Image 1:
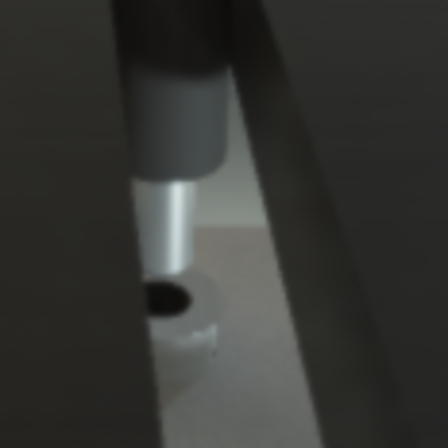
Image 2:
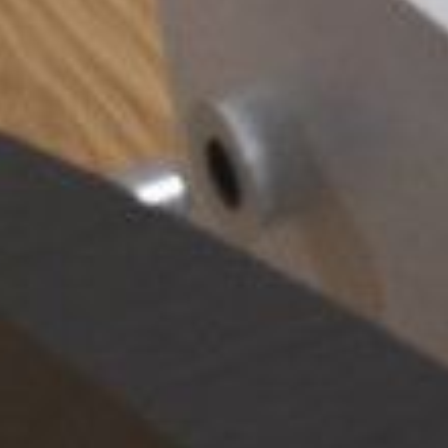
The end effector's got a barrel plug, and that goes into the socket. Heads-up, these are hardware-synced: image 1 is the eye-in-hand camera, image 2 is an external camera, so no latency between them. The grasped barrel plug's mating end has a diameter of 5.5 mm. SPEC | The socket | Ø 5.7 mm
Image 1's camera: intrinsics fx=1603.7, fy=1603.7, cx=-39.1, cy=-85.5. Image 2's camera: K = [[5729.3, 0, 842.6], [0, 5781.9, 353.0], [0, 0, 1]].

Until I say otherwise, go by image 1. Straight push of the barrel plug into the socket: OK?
Yes. It's lined up and straight, so guide it straight in.
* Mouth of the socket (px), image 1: [159, 299]
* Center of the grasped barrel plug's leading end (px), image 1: [159, 263]
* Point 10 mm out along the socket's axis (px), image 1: [161, 198]
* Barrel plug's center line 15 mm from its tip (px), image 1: [163, 107]
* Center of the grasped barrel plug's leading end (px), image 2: [179, 189]
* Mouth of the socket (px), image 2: [223, 173]
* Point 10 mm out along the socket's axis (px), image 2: [100, 218]
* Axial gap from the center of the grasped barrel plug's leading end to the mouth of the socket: 3.6 mm
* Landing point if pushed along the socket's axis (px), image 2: [223, 173]
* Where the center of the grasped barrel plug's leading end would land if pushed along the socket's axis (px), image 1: [159, 299]
